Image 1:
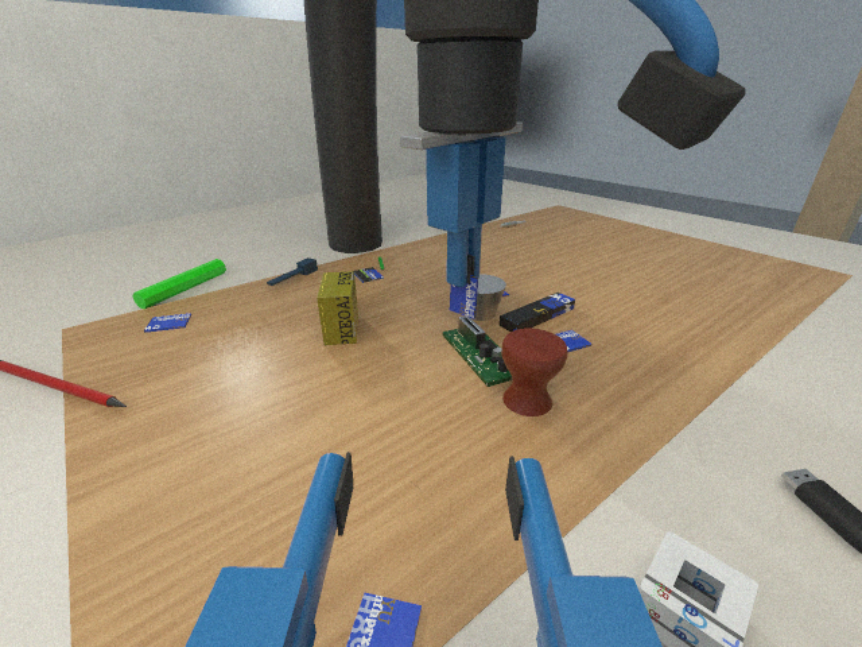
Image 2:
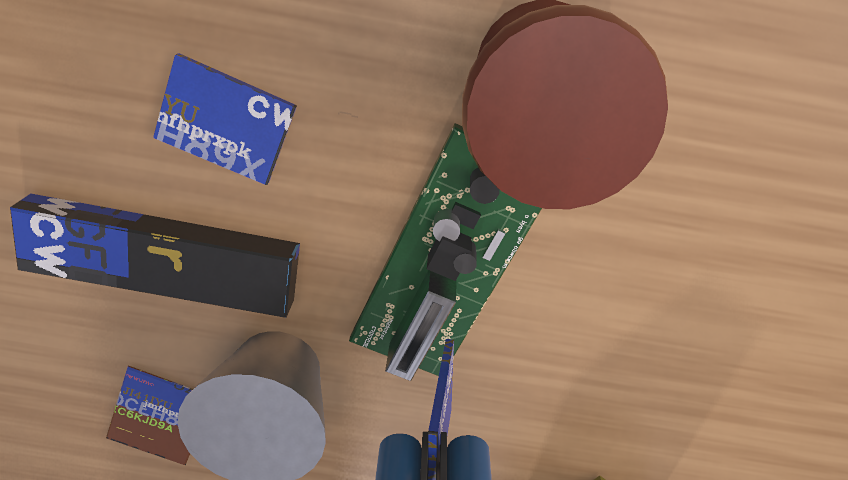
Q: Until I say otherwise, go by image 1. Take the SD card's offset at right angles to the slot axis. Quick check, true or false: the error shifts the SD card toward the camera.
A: True
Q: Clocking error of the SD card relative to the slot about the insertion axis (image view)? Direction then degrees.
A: CCW 24 deg
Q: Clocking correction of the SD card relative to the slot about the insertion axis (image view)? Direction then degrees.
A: CW 24 deg
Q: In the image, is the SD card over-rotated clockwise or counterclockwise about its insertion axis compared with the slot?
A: counterclockwise
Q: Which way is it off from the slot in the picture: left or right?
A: Left
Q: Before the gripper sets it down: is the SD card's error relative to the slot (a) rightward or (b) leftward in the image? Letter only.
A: b
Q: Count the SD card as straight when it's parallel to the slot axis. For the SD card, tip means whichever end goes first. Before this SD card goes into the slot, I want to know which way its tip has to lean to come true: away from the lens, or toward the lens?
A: Away from the lens
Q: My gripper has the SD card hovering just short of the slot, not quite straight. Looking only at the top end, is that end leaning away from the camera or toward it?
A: Away from the camera.
